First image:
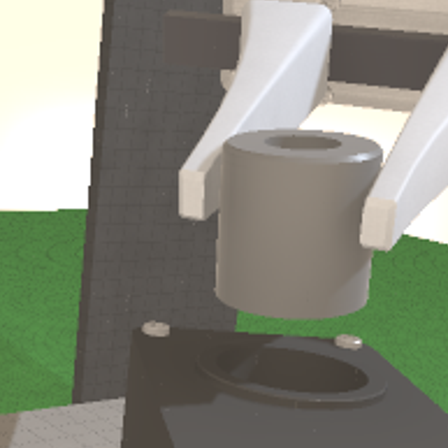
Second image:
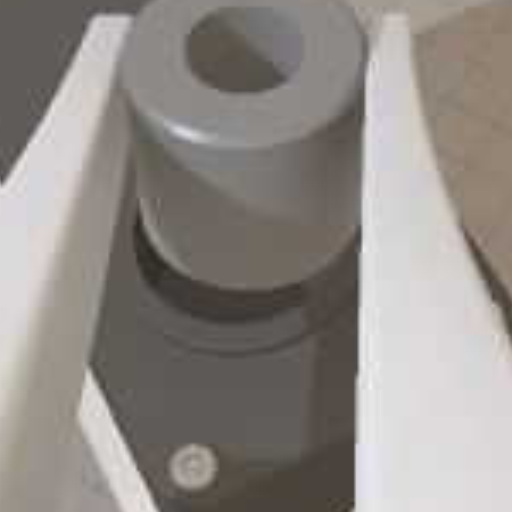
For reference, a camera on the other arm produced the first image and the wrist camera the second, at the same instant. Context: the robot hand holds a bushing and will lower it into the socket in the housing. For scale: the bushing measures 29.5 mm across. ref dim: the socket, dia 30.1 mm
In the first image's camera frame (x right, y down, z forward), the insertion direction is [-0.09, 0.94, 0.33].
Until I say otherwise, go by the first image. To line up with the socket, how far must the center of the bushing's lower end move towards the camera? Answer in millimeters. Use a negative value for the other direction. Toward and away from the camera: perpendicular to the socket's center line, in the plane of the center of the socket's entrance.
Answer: 3.8

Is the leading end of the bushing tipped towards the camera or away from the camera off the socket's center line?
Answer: Away
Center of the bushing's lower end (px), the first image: [290, 293]
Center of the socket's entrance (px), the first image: [291, 368]
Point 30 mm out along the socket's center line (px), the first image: [314, 216]
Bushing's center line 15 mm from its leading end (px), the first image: [296, 218]
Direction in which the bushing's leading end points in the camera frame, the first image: [-0.01, 0.91, 0.42]
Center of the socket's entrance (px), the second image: [239, 229]
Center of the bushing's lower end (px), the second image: [252, 198]
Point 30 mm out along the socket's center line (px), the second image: [220, 112]
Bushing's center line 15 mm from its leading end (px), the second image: [249, 126]
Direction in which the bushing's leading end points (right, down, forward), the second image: [-0.05, 0.66, 0.75]
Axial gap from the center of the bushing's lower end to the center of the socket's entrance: 14.0 mm
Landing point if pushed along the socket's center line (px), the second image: [260, 248]
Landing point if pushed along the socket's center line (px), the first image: [280, 361]
